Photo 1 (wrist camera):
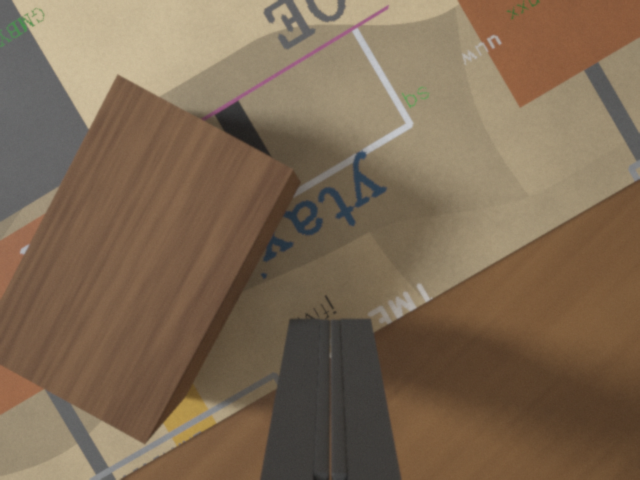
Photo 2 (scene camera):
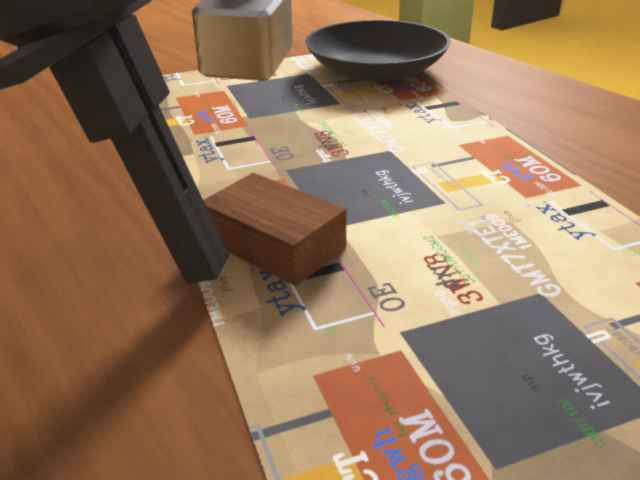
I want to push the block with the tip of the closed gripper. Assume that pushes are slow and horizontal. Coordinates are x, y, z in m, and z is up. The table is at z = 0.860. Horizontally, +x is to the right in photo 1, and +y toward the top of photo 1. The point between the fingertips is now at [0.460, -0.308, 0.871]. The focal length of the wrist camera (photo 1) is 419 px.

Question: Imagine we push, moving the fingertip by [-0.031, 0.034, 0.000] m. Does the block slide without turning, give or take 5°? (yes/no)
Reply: no
